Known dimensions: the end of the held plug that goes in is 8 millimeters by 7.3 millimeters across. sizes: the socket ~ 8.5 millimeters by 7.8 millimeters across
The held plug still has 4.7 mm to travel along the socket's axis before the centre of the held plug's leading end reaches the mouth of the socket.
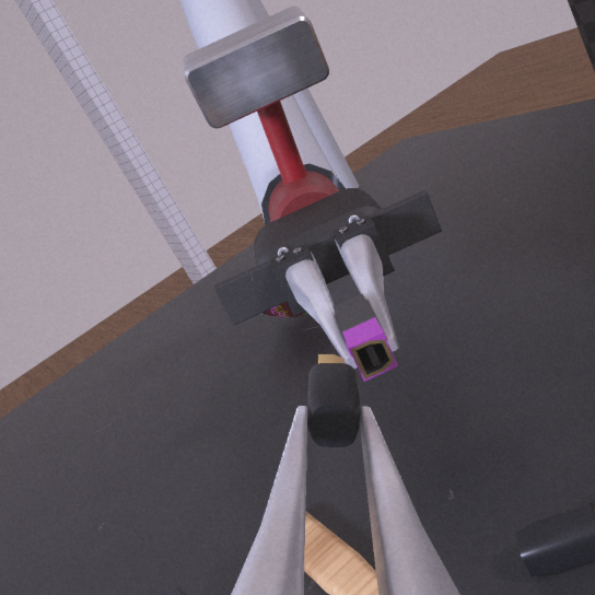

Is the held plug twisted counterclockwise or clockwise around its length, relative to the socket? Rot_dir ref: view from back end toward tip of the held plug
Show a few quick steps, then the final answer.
Across its tip, its midline runs from [318, 367] to [344, 367]
Matched to the socket, that would run from [319, 372] to [343, 362]
So it's rolled about 25° clockwise
Answer: clockwise

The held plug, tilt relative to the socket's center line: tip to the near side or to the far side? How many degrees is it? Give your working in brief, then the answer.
Tip at [331, 367]
30 mm back along its center line: [333, 415]
If it were straight, that would be at [346, 417]
The difference has a component of 5.9 px to the near side
At about 3.68 px/mm, that's 5.9 / 3.68 = 1.6 mm
Its back end leans asin(1.6 / 30) = 3° that way, so its tip points to the far side
Answer: far side, 3°
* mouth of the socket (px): [373, 357]
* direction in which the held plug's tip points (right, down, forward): [-0.03, -0.27, 0.96]
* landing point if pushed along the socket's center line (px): [329, 360]
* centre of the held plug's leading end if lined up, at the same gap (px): [376, 363]
